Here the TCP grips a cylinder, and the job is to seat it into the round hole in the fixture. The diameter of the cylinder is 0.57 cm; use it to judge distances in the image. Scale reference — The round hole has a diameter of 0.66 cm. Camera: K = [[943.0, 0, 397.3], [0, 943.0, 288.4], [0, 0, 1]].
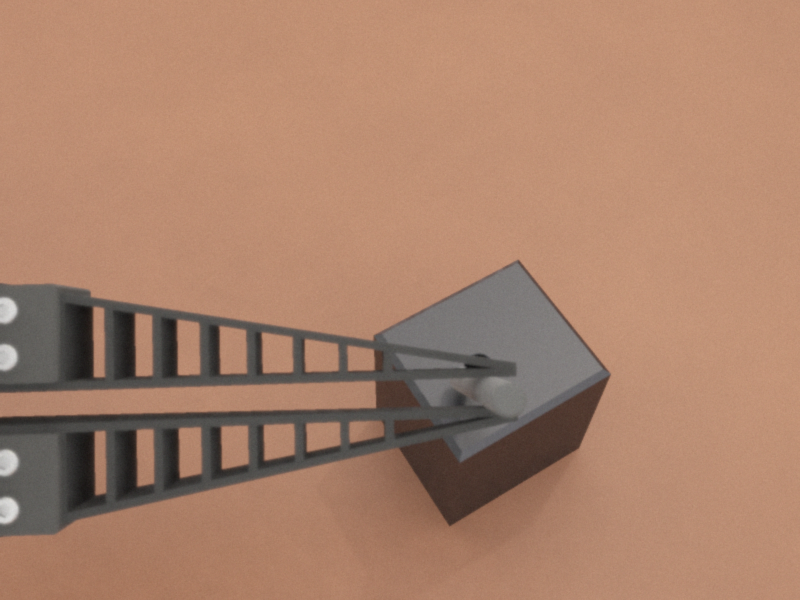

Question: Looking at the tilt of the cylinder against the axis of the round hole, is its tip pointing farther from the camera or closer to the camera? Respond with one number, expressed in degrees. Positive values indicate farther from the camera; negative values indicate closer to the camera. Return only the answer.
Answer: 28.5
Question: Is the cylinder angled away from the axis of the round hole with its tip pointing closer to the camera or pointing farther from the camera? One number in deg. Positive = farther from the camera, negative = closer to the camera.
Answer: 28.5
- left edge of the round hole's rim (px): (465, 363)
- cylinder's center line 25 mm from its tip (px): (474, 384)
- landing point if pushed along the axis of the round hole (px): (460, 386)
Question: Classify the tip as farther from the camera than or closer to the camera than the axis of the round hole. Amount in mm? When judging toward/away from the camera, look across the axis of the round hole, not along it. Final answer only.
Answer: 6.2 mm closer
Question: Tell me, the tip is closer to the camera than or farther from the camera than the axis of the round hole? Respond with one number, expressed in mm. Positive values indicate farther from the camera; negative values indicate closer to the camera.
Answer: -6.2
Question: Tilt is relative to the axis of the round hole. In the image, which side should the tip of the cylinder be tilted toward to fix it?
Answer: Right
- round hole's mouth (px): (478, 365)
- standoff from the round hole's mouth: 3.9 mm
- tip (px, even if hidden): (461, 379)
